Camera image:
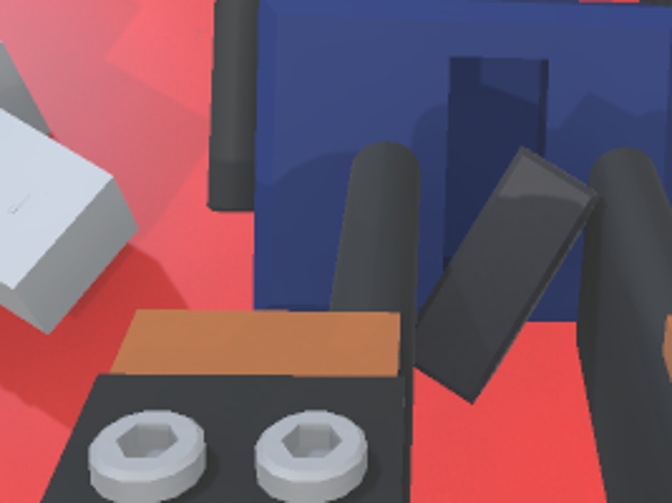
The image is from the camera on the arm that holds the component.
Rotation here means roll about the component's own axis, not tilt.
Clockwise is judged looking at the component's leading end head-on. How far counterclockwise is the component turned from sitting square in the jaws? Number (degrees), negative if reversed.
30

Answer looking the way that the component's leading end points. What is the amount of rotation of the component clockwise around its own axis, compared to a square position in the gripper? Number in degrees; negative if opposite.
30

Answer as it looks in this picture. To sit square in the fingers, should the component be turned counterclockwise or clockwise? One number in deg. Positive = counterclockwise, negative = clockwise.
30
